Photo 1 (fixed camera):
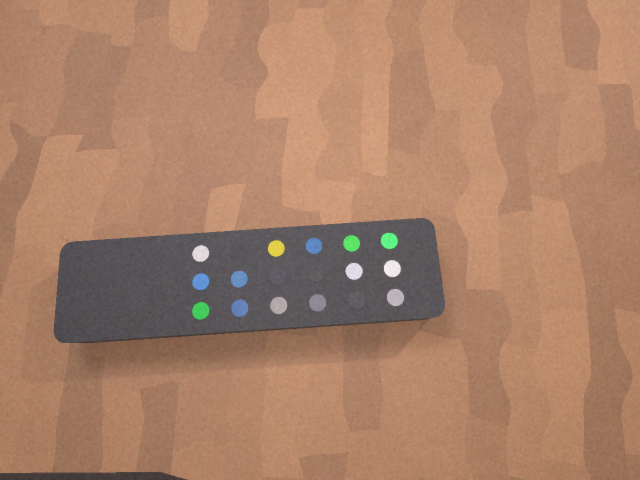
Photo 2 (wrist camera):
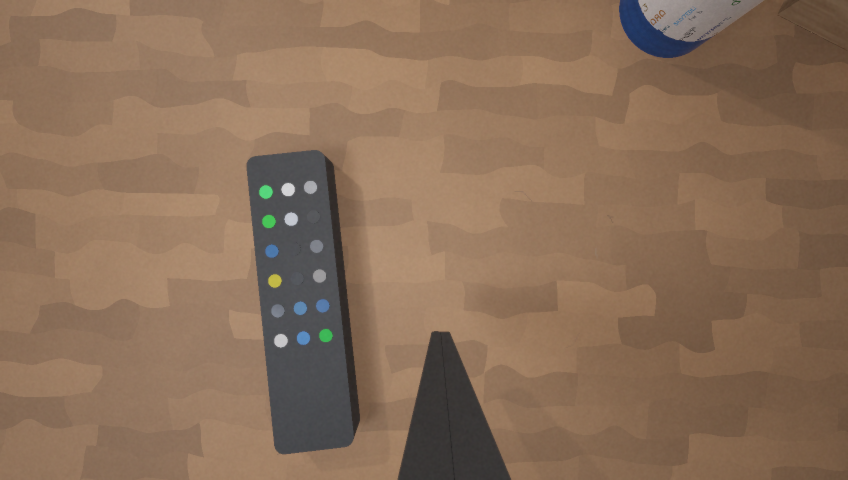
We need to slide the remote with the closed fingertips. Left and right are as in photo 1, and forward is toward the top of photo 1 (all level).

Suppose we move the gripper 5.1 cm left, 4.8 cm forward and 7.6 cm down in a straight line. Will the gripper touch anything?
Yes.
